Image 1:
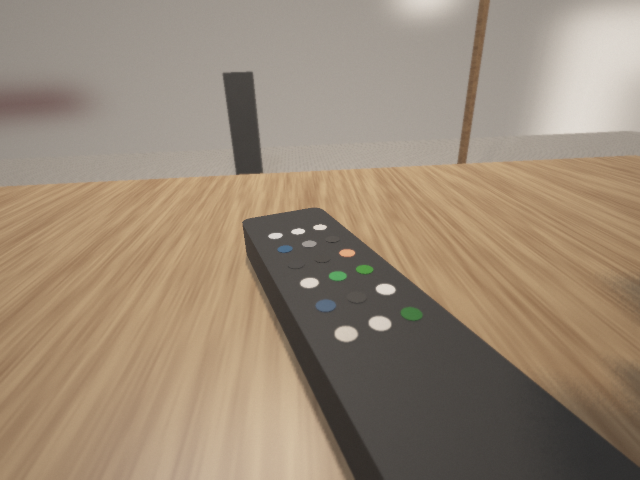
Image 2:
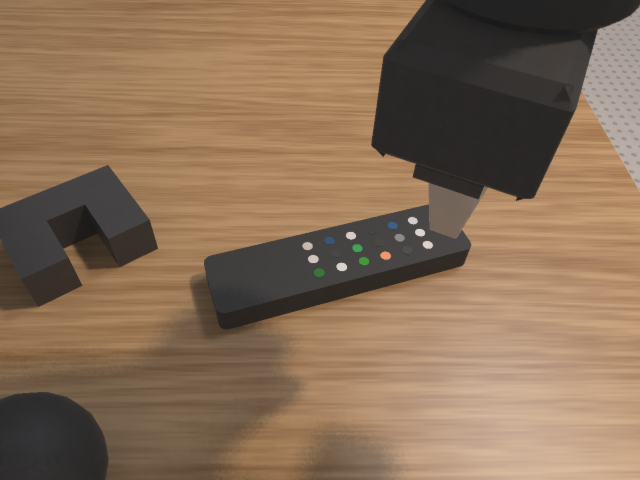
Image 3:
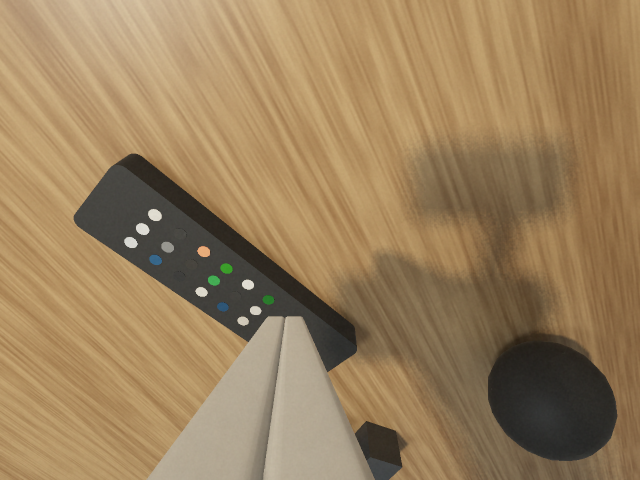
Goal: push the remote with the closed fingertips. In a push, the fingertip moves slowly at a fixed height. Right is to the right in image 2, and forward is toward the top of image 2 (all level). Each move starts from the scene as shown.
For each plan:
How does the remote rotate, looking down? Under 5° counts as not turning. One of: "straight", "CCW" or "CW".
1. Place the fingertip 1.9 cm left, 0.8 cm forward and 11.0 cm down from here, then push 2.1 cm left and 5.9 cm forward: straight
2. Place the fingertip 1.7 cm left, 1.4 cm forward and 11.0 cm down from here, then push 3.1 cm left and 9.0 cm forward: CCW
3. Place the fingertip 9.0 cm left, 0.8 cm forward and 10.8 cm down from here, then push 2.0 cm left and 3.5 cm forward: CW
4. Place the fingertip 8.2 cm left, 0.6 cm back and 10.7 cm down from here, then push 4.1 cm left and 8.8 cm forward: CW
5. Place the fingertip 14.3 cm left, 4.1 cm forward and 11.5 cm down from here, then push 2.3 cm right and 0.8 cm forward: straight
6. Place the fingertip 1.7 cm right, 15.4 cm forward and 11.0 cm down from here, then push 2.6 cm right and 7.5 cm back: CW
